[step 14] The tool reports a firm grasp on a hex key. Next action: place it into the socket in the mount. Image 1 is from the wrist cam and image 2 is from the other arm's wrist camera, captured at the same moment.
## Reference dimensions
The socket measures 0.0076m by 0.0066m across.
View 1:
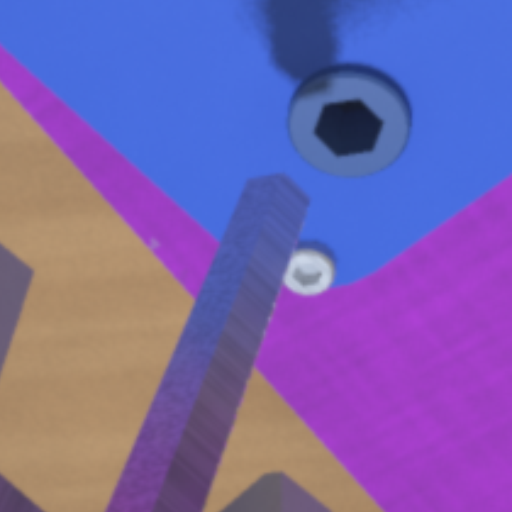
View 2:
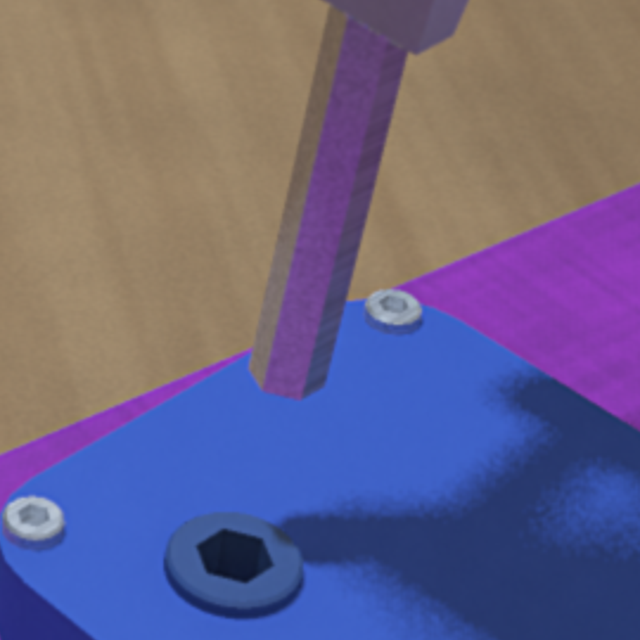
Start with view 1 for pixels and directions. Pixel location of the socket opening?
[348, 127]
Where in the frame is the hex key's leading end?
[275, 201]
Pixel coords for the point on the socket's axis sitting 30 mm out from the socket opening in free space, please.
[318, 321]
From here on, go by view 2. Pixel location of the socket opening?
[234, 555]
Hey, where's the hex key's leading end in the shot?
[285, 381]
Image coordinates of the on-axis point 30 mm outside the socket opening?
[273, 306]
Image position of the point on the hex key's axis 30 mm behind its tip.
[353, 92]
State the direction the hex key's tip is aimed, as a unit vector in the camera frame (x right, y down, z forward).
[-0.08, 0.81, 0.58]
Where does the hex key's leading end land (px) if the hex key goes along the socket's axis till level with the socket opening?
[262, 518]
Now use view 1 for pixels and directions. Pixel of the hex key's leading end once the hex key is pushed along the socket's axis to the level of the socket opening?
[297, 101]
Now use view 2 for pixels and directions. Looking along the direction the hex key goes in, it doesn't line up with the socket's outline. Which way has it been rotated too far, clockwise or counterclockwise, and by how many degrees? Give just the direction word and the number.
counterclockwise 3.1
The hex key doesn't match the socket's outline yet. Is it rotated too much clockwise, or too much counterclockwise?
It's rotated too much counterclockwise.
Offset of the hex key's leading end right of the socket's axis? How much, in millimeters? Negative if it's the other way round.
2.1
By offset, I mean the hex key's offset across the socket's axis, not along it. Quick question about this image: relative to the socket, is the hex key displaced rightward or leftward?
It's displaced rightward.
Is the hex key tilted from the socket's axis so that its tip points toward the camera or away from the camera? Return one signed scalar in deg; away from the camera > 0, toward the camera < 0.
-5.2
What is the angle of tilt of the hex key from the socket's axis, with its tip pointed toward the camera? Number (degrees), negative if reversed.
5.2
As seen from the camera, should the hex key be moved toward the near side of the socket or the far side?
near
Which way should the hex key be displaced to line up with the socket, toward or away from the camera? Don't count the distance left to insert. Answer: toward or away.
toward
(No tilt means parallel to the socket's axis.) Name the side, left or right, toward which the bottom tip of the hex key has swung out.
left
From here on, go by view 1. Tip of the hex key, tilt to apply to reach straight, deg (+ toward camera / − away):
3.4°
